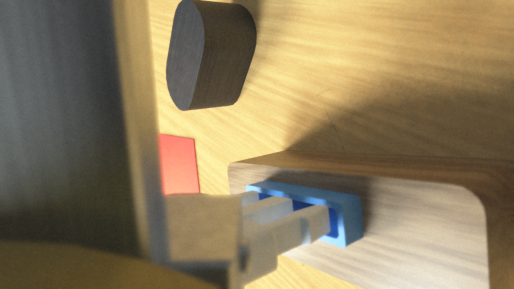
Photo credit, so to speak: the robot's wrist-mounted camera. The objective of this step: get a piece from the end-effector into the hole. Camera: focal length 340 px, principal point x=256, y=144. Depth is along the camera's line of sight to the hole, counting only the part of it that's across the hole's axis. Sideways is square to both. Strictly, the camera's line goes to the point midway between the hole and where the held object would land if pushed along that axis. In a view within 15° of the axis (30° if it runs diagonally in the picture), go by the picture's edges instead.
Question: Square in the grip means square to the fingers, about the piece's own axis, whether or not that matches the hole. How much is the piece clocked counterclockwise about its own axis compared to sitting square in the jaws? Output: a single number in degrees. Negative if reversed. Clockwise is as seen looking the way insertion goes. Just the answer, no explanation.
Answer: 9.6

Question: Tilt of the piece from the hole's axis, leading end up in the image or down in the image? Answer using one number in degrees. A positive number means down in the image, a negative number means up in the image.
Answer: 0.1

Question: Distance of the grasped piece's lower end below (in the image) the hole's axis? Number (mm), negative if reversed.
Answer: -1

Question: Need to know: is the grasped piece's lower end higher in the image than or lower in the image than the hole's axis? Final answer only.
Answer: Higher

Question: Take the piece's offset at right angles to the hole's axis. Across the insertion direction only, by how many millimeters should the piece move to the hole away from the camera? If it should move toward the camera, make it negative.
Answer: +2 mm

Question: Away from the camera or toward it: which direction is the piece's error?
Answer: Toward the camera.
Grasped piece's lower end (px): x=285, y=208
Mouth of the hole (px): x=287, y=211
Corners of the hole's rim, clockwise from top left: x=249, y=190, x=336, y=209, x=339, y=240, x=252, y=213
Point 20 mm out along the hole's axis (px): x=232, y=232
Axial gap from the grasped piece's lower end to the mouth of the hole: 2 mm
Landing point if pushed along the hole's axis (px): x=290, y=207
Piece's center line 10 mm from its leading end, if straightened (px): x=259, y=218
